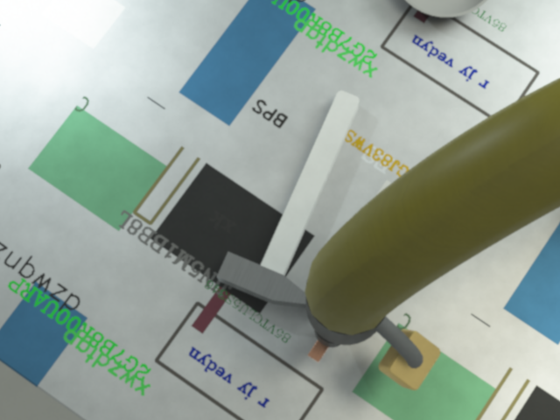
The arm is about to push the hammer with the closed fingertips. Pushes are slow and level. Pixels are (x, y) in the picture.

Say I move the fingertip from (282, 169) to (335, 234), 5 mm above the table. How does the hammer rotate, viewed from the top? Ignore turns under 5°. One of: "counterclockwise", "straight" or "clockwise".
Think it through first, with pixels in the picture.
In the picture, it goes mostly down.
The center of mass is at (268, 271).
The push's line passes right of the center of mass.
Pushing down, right of the center of mass, turns it clockwise.
Answer: clockwise
